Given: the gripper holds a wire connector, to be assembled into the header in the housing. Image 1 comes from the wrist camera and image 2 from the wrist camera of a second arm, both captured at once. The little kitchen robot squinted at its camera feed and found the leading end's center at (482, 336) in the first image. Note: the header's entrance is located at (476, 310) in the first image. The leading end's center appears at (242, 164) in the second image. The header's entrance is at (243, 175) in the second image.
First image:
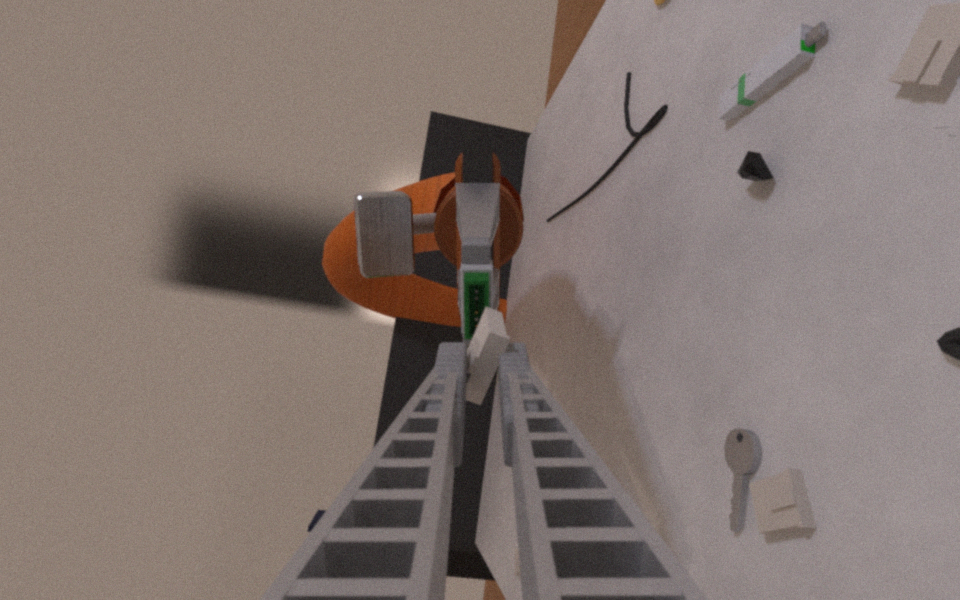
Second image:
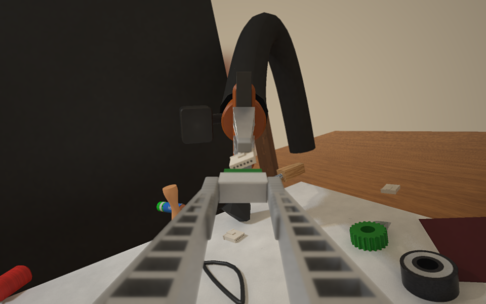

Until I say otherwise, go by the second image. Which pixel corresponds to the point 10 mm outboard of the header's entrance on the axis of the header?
(243, 169)
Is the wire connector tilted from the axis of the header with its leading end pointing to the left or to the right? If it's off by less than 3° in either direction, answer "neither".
neither
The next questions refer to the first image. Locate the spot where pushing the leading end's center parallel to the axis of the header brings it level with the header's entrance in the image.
(482, 309)
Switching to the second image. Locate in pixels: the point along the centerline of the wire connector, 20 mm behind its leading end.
(243, 156)
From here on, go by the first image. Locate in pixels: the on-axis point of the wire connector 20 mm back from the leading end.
(484, 365)
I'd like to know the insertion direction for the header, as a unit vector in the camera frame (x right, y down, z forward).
[0.00, -0.29, 0.96]
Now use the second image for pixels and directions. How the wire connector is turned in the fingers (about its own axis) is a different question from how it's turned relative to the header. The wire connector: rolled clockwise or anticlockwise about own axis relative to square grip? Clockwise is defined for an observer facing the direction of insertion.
clockwise
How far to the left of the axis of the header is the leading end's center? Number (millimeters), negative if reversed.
0.2
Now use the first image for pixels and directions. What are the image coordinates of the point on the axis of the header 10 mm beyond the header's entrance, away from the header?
(476, 320)
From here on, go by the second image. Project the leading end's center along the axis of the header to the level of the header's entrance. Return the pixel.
(242, 178)
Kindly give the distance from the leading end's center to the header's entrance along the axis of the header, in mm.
25.1 mm
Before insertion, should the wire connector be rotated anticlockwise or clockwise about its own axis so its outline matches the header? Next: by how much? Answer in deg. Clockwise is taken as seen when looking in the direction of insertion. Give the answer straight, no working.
anticlockwise, 22.3°
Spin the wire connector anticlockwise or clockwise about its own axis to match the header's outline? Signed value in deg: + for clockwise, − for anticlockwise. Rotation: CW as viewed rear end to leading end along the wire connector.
-22.3
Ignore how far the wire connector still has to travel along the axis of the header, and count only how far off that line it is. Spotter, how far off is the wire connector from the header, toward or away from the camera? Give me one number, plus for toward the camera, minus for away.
-1.9 mm
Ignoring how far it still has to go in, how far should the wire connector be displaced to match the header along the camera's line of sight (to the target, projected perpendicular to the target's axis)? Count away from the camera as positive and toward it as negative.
-1.9 mm
